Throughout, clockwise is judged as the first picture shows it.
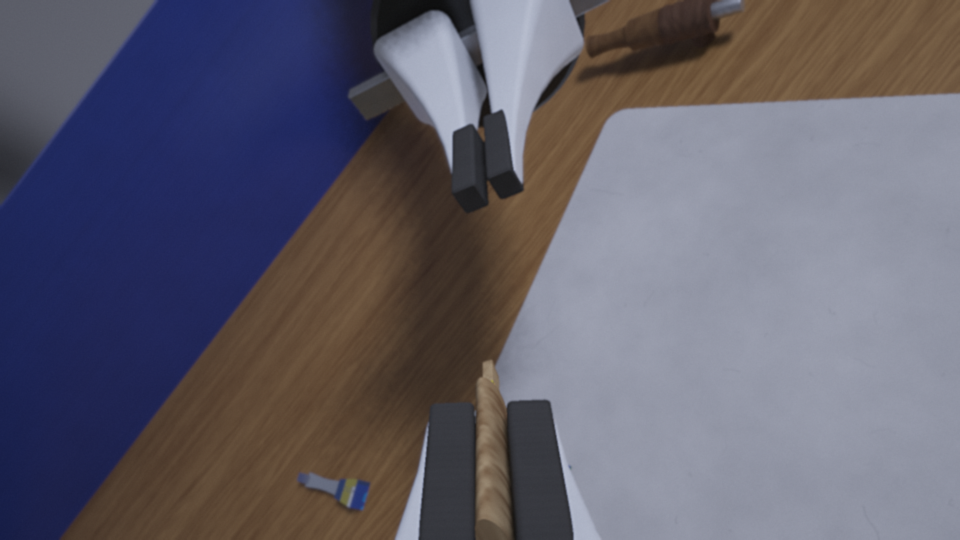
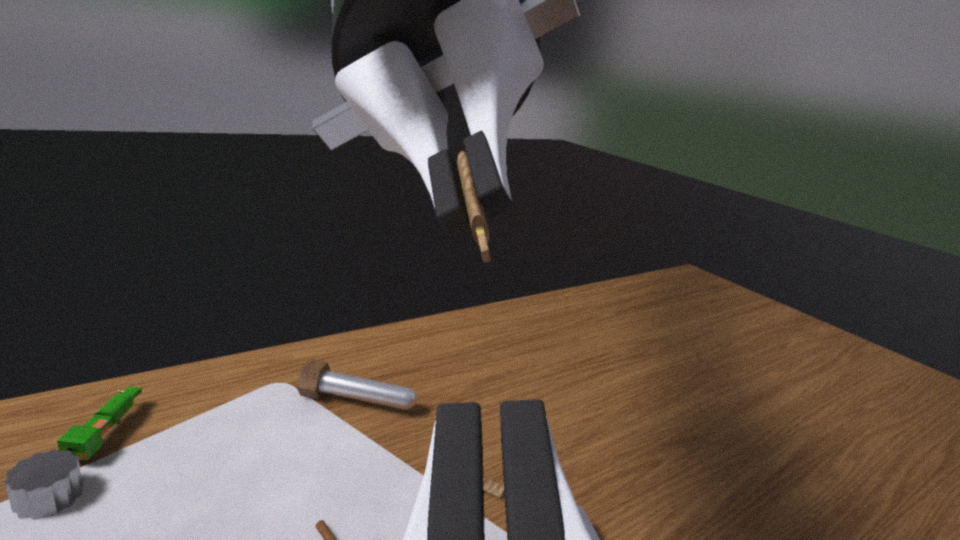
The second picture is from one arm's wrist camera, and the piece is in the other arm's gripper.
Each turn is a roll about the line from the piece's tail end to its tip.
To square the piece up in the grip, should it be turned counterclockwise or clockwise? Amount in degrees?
17 deg clockwise
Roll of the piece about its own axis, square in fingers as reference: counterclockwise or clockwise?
counterclockwise
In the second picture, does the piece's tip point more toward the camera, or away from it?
toward
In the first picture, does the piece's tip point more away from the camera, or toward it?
away
